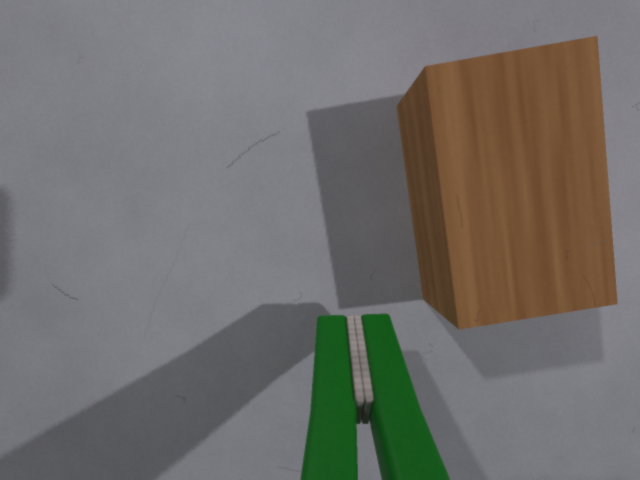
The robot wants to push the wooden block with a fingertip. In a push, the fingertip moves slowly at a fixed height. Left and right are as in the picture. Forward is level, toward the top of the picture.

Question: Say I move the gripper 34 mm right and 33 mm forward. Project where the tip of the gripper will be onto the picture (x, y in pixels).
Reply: (456, 234)

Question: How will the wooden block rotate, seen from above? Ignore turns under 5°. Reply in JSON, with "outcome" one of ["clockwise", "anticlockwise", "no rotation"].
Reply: {"outcome": "anticlockwise"}

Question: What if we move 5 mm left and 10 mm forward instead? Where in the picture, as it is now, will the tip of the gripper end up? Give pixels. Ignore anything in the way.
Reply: (337, 301)

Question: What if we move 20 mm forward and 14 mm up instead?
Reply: (358, 282)

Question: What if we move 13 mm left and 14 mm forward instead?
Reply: (315, 289)
